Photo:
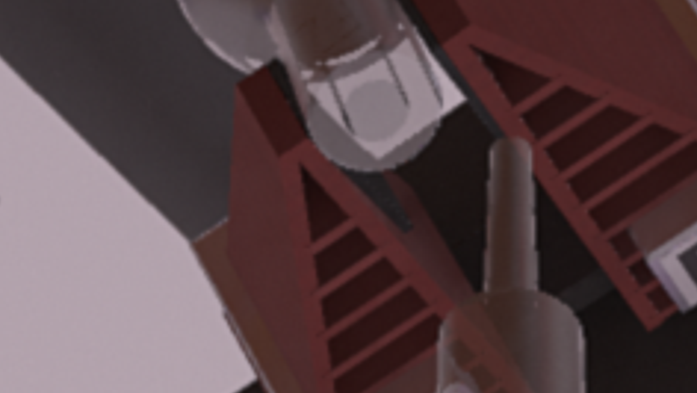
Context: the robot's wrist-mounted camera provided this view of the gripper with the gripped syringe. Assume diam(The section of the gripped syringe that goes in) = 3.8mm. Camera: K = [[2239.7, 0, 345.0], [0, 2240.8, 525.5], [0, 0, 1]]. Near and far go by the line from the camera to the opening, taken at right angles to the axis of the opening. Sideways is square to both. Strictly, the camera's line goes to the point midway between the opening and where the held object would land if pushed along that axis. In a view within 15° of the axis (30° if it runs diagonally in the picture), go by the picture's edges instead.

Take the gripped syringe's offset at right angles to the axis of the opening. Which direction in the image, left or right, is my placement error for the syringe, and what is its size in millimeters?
Right, 8.0 mm
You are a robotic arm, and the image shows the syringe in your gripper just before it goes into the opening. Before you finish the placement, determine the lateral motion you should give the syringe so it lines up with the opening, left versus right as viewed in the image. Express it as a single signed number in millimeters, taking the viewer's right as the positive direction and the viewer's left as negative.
-8.0 mm
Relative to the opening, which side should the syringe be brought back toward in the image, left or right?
Left
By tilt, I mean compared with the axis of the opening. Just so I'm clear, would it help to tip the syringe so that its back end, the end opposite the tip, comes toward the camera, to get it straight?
Yes
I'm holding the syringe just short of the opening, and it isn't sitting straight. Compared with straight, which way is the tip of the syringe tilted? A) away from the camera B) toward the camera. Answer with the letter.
B
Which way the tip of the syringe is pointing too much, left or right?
It points too much to the right.
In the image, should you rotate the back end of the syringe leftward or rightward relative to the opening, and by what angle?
Rightward, 16.4°
